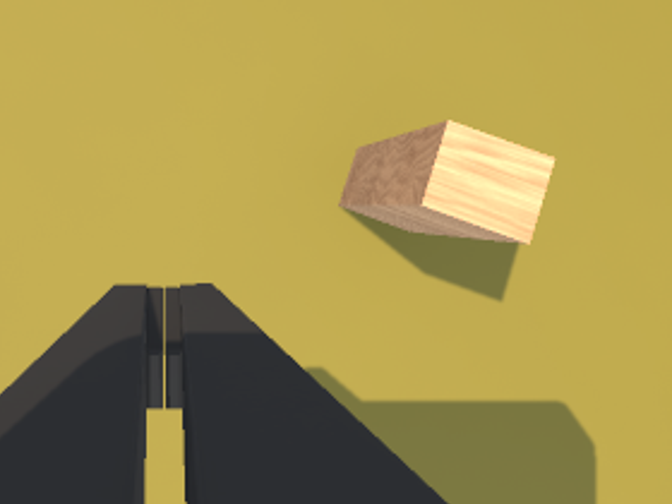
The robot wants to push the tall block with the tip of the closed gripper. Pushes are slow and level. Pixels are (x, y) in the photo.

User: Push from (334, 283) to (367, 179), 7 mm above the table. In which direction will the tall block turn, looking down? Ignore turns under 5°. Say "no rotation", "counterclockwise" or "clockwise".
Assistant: clockwise
